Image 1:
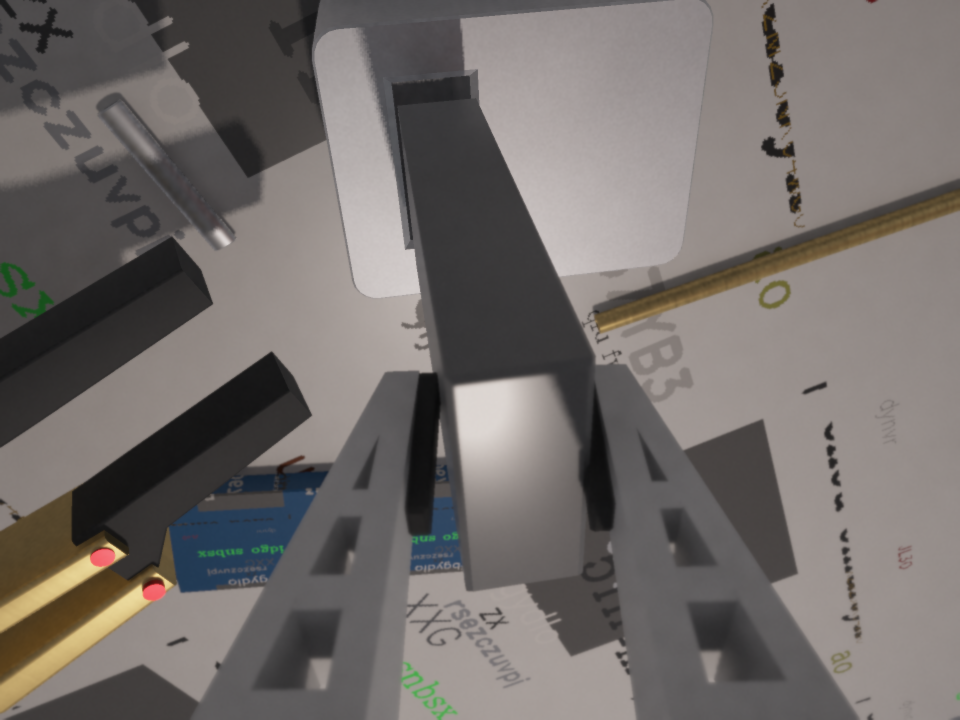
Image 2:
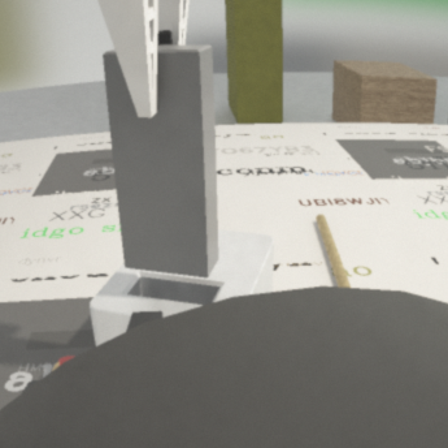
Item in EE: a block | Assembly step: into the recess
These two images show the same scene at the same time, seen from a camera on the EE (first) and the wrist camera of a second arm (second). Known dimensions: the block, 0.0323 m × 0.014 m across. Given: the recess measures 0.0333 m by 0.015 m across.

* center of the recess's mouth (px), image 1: [438, 165]
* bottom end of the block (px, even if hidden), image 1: [443, 186]
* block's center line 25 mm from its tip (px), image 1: [459, 247]
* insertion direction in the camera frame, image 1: [-0.15, -0.59, 0.79]
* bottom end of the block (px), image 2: [171, 265]
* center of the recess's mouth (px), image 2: [173, 287]
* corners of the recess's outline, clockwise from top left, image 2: [140, 273], [220, 283], [209, 303], [125, 292]
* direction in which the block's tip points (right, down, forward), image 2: [0.06, 0.85, 0.53]
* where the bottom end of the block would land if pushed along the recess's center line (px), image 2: [173, 287]
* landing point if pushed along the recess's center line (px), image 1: [438, 166]
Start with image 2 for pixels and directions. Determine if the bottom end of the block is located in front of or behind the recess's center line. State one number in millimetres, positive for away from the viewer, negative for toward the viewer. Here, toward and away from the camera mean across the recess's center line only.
-0.1
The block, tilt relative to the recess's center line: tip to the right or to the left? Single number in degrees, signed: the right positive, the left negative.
0.0
